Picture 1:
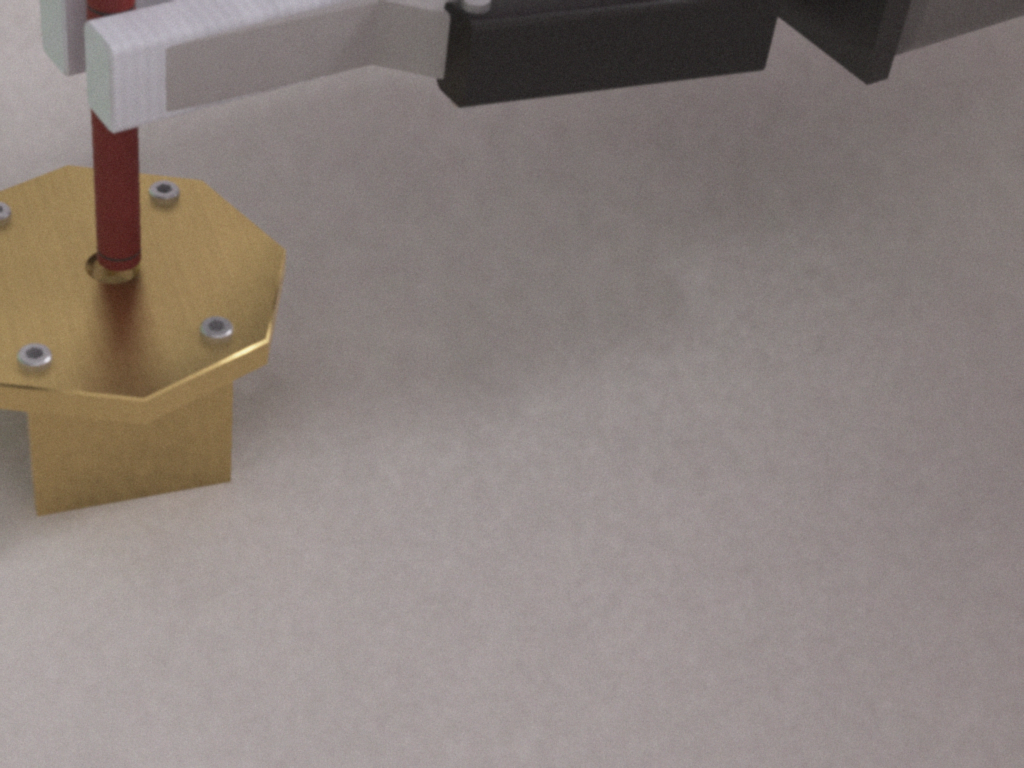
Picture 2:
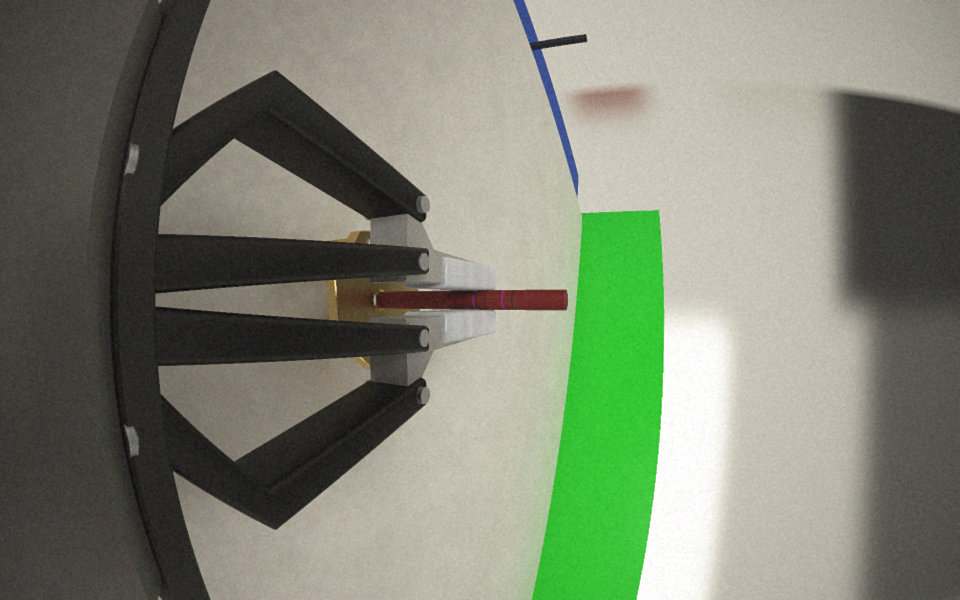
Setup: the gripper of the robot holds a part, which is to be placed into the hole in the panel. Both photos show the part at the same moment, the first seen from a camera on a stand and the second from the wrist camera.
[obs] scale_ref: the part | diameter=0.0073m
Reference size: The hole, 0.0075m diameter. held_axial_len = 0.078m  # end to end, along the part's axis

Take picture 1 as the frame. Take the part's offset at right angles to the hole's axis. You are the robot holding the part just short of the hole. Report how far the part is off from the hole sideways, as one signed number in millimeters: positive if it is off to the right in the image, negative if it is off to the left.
+1.1 mm

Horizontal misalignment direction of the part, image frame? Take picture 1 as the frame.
right

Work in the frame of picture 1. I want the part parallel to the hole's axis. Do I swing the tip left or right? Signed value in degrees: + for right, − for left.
0

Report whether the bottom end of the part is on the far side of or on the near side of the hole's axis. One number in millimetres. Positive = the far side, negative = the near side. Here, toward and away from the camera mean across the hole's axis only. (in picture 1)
0.5

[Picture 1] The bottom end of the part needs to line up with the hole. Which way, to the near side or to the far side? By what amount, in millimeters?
Near side, 0.5 mm
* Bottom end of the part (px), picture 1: (119, 257)
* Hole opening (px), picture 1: (113, 266)
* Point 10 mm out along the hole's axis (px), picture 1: (111, 218)
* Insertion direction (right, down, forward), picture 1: [-0.12, 0.73, 0.67]
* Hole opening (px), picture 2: (380, 300)
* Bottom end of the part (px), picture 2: (381, 299)
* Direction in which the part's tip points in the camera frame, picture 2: [-0.92, 0.00, 0.40]
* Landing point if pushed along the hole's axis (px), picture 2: (378, 299)
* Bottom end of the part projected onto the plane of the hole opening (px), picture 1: (119, 264)
